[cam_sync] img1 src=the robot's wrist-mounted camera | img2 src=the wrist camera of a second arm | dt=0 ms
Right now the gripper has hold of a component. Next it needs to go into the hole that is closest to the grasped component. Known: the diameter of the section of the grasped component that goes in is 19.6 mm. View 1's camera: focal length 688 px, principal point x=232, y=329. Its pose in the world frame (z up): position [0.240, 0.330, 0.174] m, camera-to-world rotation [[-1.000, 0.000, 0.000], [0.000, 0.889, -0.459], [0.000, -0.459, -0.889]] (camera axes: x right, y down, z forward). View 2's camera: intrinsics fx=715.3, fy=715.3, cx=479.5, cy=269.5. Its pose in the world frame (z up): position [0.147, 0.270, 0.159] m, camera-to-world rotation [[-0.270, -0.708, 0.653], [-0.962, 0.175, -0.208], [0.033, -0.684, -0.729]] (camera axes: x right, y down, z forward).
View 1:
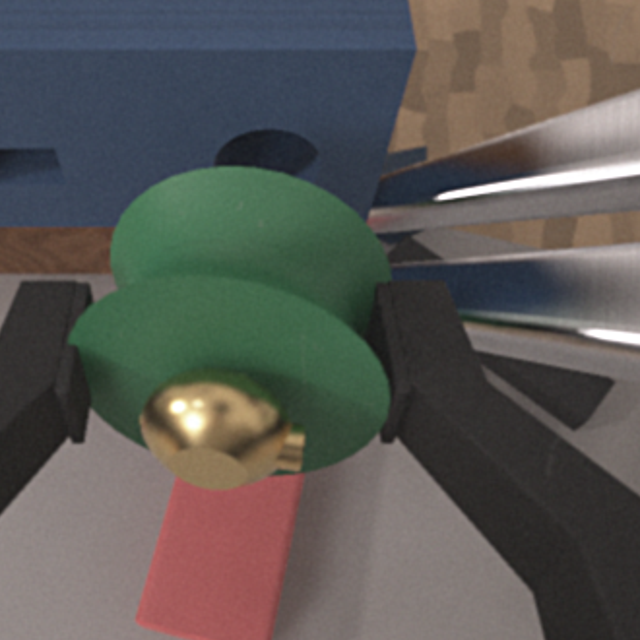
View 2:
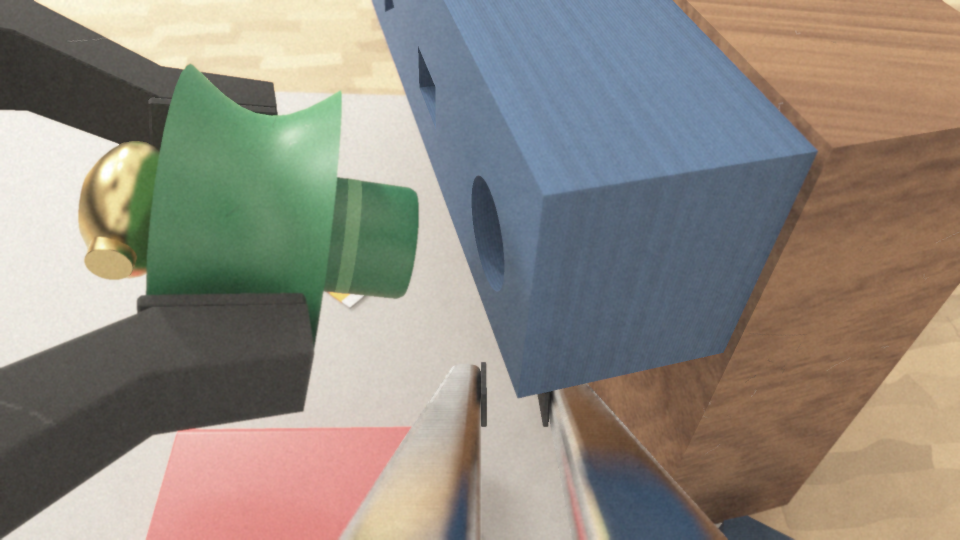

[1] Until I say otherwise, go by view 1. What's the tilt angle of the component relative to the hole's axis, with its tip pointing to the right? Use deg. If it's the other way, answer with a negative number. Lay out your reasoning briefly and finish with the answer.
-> Tip at x=259, y=229
50 mm back along its center line: x=208, y=465
If it were straight, that would be at x=265, y=501
The difference has a component of 52.3 px to the left
At about 6.94 px/mm, that's 52.3 / 6.94 = 7.5 mm
Its back end leans asin(7.5 / 50) = 9° that way, so its tip points to the right
=> 9
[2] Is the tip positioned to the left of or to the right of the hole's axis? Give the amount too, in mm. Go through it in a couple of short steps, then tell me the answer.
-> Tip at x=259, y=229, hole at x=266, y=167
Gap along the axis ≈ 13.9 mm
Pushed straight in, it lands at x=258, y=170
Its miss has a component of 8.8 px to the left
Scale that way ≈ 5.19 px/mm
Offset = 8.8 / 5.19 = 1.7 mm
=> Left, 1.7 mm
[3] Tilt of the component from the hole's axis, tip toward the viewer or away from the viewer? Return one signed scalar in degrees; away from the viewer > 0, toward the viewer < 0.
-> 14
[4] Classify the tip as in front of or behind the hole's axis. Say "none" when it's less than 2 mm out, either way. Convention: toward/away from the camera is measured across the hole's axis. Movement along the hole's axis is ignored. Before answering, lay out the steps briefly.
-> View 1: tip at x=259, y=229, hole at x=266, y=167
View 2: tip at x=407, y=243, hole at x=486, y=233
Let g be the gap along the axis, d the offset away from view 1's camera, and s the offset to the right in view 1
s ≈ -1.7 mm
In view 1 it looks 11.0 mm out along the axis: 0.76 g + 0.65 d + 0.01 s = 11.0
In view 2 it looks -0.6 mm across the axis (down is positive): 0.74 d + 0.67 s = -0.6
Solving: g = 13.9 mm, d = 0.7 mm
=> none
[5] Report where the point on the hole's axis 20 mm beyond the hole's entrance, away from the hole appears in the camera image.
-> x=269, y=254
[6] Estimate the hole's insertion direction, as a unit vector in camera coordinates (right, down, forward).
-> [0.00, -0.89, 0.46]
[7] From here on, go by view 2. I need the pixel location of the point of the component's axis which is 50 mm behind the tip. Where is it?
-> x=93, y=205
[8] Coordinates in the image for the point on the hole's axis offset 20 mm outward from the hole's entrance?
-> x=374, y=253
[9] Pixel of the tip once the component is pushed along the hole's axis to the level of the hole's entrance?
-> x=484, y=230
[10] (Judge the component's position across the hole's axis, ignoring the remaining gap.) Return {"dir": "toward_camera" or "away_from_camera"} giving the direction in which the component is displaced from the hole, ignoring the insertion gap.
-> {"dir": "away_from_camera"}
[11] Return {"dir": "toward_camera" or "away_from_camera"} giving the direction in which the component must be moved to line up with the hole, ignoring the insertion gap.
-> {"dir": "toward_camera"}
